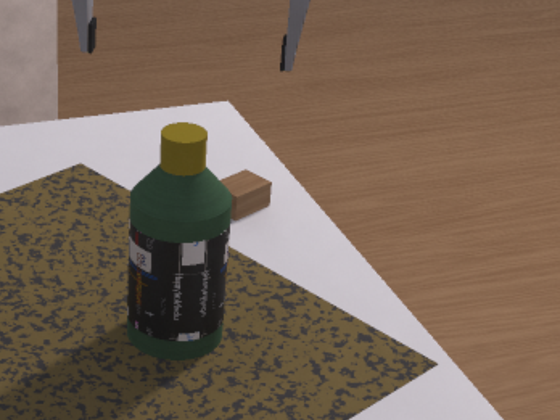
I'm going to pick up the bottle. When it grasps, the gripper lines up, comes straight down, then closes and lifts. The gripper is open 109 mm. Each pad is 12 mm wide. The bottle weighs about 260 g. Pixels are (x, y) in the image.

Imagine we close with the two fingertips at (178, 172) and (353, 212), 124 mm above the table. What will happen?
A finger hits the bottle on the way in.
